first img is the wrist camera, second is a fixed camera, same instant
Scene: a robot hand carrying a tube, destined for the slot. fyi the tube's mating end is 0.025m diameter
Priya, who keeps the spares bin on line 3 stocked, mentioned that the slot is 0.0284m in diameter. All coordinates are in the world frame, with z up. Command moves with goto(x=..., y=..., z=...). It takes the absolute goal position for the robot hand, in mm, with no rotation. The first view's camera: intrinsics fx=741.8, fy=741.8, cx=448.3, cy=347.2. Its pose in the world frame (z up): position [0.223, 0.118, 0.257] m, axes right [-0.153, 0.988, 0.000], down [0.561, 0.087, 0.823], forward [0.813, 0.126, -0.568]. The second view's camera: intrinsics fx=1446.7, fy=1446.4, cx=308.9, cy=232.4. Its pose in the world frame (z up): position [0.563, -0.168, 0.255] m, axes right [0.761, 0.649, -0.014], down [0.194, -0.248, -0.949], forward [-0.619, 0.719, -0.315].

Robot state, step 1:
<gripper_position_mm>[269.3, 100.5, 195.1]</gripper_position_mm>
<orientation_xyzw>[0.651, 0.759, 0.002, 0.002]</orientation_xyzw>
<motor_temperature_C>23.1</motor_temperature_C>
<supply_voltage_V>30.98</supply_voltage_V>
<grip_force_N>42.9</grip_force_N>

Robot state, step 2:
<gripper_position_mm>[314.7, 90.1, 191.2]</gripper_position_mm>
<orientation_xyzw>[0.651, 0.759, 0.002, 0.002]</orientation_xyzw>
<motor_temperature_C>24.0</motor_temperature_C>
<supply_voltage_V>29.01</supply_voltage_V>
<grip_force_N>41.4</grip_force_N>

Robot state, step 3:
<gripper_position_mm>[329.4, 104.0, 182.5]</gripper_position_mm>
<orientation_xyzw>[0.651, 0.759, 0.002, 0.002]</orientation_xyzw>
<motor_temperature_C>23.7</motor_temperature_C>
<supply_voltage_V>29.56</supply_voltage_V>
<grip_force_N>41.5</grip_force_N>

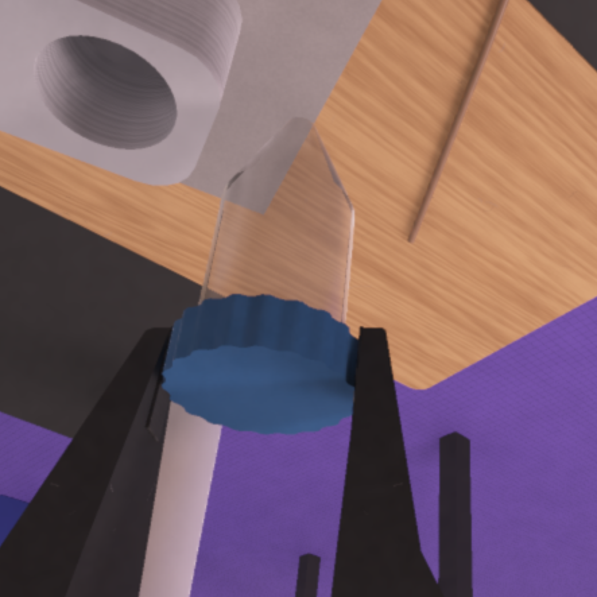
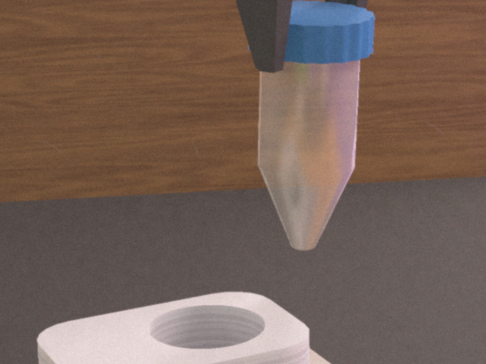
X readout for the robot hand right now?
329.4
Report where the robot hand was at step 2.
[314.7, 90.1, 191.2]
